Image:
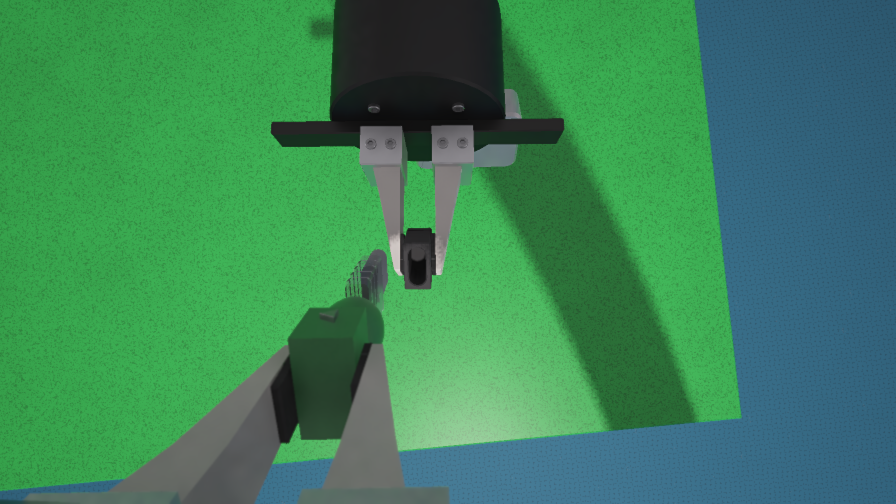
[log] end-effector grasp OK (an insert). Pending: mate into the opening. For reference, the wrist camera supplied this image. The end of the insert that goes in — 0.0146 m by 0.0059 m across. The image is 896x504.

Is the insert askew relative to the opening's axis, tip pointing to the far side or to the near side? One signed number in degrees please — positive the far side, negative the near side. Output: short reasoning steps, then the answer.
If it were straight, the insert would be seen about 22° from end-on
It's seen about 21° from end-on
Its back end leans 22 - 21 = 1° to the near side, so its tip points to the far side
Final answer: 1
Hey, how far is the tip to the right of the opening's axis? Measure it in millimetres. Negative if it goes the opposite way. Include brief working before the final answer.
Tip at (379, 267), opening at (417, 266)
Gap along the axis ≈ 8.8 mm
Pushed straight in, it lands at (382, 259)
Its miss has a component of 34.9 px left
Scale that way ≈ 2.61 px/mm
Offset = 34.9 / 2.61 = 13.4 mm
Final answer: -13.4
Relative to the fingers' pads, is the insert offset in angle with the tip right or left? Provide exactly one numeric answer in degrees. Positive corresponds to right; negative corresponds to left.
0
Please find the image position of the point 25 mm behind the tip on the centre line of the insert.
(368, 294)
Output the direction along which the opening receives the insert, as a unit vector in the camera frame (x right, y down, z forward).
[-0.01, -0.31, 0.95]
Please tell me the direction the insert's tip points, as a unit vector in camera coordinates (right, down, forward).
[-0.01, -0.29, 0.96]
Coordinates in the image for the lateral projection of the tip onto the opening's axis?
(415, 275)
